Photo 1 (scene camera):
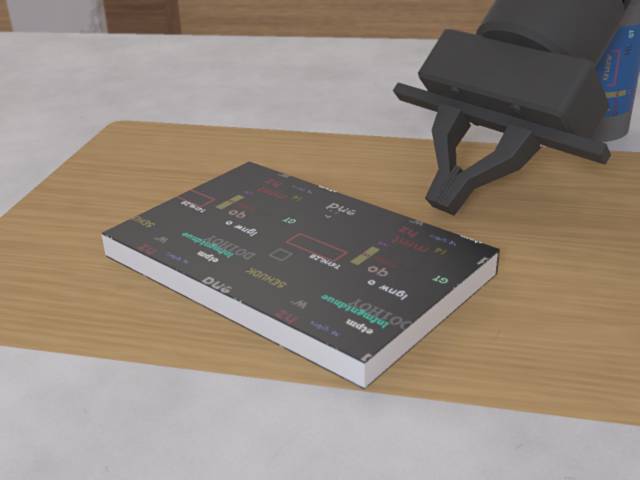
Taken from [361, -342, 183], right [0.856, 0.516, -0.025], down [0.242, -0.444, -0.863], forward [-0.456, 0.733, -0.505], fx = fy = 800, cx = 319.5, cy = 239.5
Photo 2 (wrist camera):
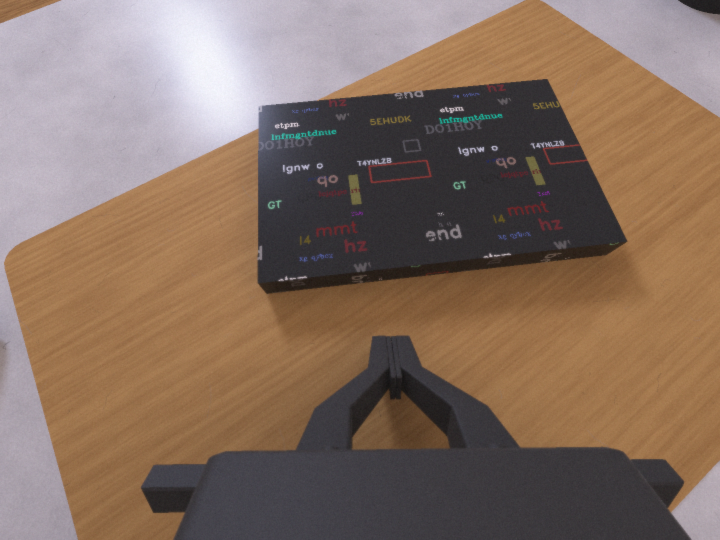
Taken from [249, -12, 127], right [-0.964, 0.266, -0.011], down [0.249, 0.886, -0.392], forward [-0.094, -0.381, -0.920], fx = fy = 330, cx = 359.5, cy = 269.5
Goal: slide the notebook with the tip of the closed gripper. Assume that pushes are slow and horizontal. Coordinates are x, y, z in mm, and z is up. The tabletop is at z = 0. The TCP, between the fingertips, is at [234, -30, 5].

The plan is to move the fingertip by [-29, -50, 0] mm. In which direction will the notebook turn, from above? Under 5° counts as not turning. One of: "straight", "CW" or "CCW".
straight

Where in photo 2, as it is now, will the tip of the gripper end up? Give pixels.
[419, 215]

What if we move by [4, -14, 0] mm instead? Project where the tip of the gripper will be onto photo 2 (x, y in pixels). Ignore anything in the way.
[368, 313]

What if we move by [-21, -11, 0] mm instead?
[433, 302]
